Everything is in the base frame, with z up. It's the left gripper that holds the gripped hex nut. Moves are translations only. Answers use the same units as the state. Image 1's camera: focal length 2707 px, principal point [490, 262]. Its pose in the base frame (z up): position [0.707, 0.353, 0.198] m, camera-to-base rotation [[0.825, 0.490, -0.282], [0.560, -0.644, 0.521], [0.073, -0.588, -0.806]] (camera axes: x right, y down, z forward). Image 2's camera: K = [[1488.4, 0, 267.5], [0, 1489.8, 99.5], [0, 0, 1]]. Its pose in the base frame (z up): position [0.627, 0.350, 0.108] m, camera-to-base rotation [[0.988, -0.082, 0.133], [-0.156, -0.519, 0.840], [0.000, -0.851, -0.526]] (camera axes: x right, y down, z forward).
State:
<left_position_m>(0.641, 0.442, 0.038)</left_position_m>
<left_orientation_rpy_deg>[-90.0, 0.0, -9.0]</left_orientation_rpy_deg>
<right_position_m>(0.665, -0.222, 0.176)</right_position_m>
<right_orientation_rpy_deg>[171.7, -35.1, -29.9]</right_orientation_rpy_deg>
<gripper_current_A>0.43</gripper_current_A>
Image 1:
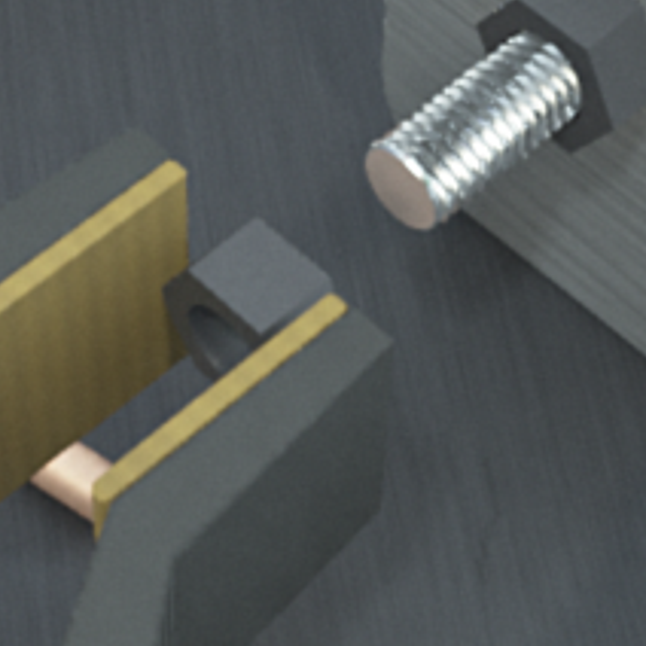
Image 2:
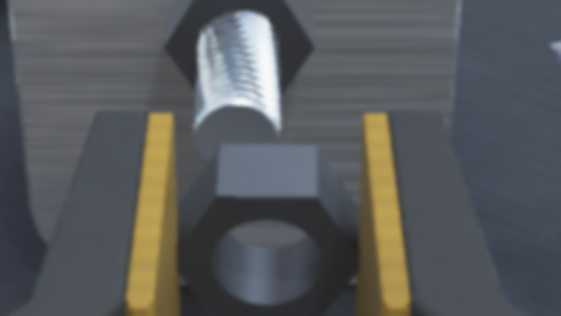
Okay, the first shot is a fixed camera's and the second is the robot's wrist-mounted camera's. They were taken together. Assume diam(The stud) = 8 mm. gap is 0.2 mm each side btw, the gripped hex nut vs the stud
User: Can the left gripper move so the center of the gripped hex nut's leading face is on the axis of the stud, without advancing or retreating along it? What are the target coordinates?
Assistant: (0.638, 0.442, 0.036)
